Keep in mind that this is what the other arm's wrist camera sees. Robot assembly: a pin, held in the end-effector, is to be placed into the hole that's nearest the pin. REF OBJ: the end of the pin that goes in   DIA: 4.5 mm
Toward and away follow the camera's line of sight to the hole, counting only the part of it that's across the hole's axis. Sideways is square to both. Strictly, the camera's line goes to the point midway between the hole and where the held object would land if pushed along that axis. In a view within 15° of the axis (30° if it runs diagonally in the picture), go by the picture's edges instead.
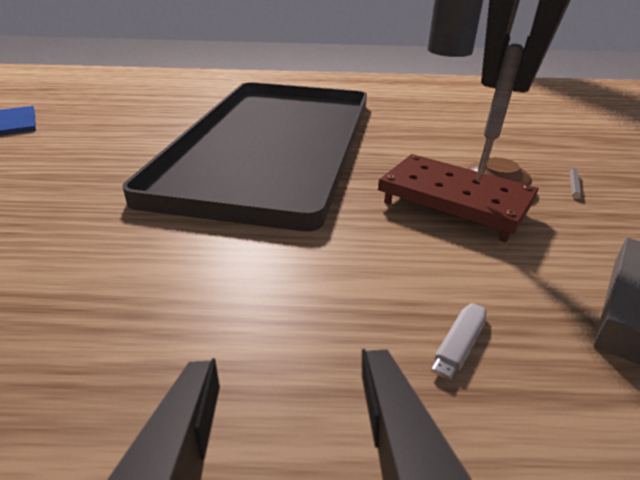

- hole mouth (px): x=467, y=192
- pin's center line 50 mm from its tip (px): x=503, y=91
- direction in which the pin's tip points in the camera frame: [-0.17, 0.93, 0.31]
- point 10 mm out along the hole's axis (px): x=470, y=177
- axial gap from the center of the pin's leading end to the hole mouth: 9 mm
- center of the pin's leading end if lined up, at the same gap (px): x=470, y=178
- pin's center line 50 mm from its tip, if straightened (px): x=498, y=94
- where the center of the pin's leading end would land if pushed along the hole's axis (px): x=474, y=196

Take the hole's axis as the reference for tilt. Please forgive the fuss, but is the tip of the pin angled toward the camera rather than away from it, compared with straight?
Yes

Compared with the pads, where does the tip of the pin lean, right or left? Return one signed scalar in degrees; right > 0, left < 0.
0
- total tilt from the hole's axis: 18°
